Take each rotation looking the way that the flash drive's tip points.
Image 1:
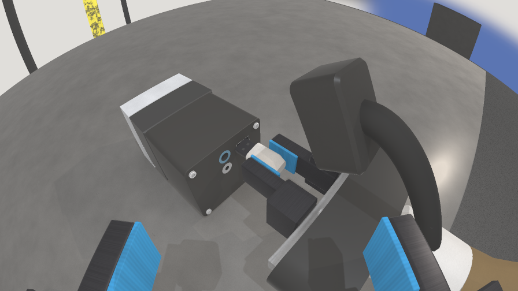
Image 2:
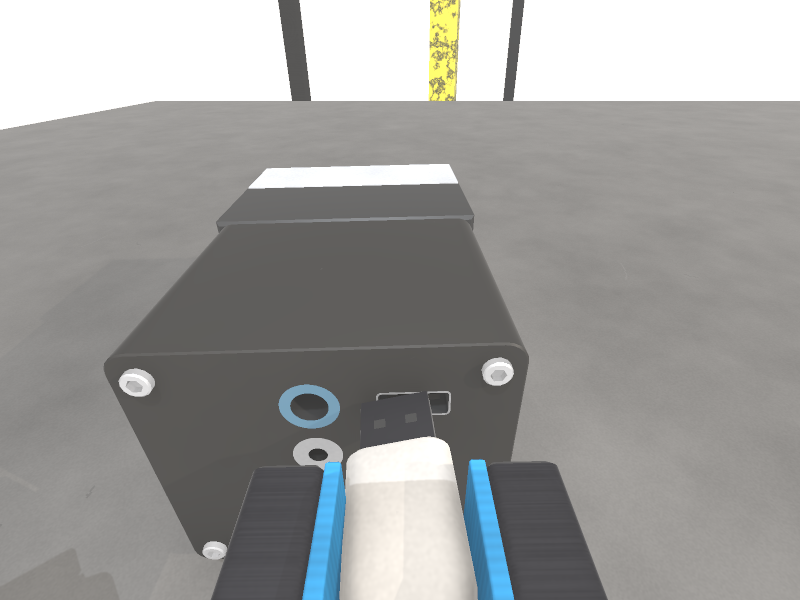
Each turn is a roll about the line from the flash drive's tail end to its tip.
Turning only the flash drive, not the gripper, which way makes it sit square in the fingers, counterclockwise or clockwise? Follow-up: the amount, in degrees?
clockwise, 10.2°
